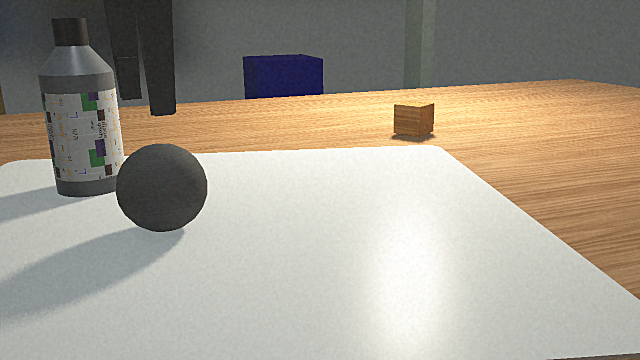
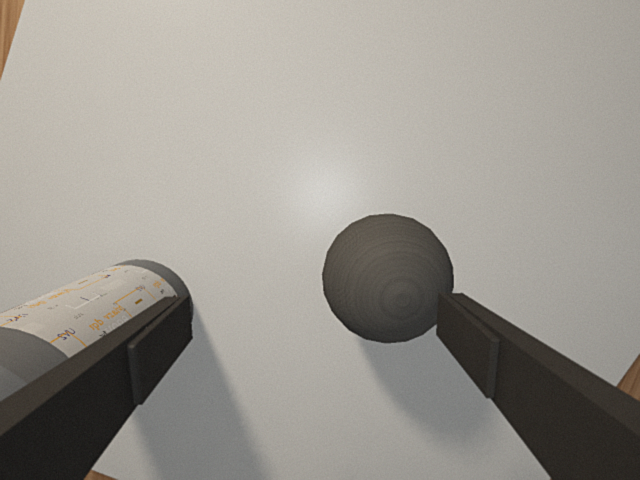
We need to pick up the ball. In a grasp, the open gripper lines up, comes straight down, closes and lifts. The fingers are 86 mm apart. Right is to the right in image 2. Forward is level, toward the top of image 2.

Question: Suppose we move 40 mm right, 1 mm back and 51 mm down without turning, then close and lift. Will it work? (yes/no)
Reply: yes
